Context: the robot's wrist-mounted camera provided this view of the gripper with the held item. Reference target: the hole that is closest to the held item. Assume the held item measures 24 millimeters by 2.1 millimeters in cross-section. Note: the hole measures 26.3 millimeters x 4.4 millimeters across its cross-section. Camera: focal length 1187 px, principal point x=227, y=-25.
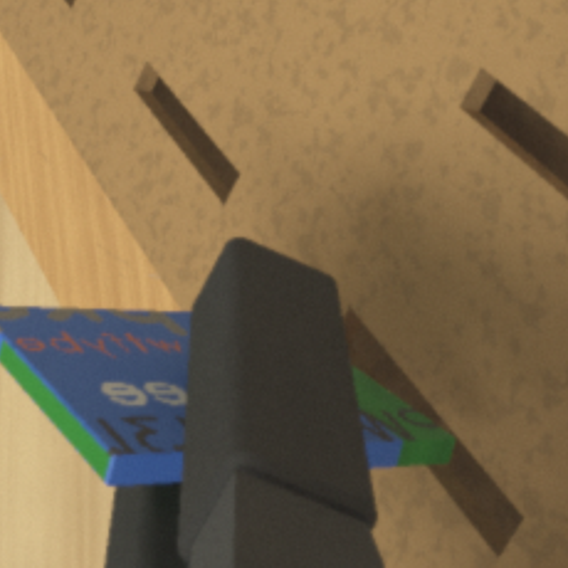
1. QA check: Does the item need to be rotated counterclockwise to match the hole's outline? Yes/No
No
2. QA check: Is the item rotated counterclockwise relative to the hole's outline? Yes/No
Yes
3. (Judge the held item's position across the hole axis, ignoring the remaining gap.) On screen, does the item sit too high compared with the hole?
Yes
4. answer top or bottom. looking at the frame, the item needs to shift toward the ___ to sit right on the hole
bottom
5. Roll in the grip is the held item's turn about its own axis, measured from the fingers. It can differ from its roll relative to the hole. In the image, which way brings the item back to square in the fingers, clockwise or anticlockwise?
clockwise
